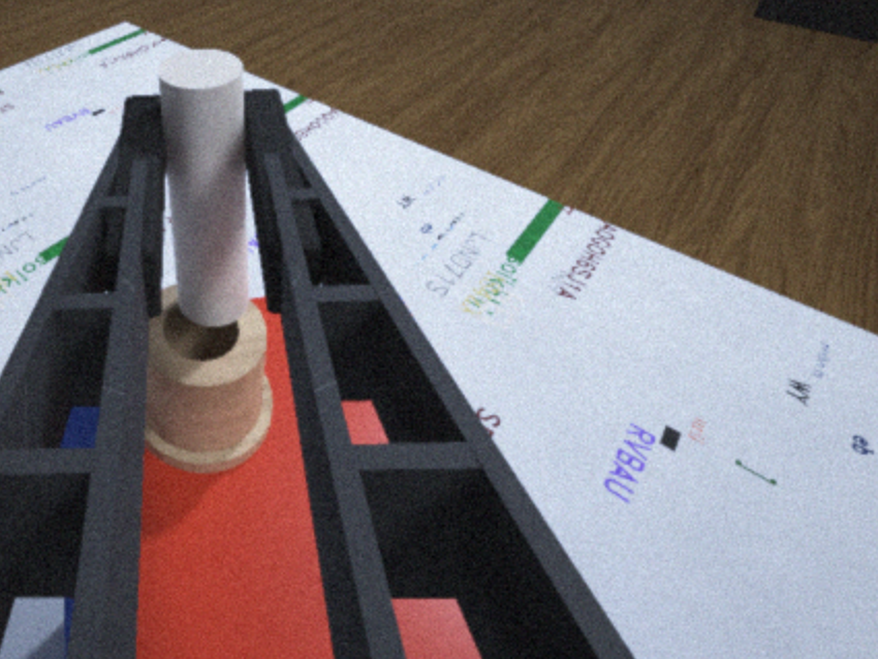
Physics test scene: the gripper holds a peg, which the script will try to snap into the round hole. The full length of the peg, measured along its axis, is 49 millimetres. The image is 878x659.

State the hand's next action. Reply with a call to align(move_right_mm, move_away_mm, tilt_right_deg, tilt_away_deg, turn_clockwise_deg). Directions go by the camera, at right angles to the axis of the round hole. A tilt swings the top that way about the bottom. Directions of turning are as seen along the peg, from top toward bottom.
align(-2.2, -4.4, 4, 0, 0)
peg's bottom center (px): (213, 297)
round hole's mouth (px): (200, 328)
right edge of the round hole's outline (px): (239, 330)
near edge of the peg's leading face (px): (212, 326)
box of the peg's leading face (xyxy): [177, 271, 248, 326]
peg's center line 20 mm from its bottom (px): (208, 213)
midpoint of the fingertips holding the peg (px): (202, 119)
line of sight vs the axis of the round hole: 42°
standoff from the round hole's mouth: 3 mm
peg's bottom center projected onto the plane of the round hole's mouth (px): (212, 310)
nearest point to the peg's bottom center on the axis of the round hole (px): (201, 315)
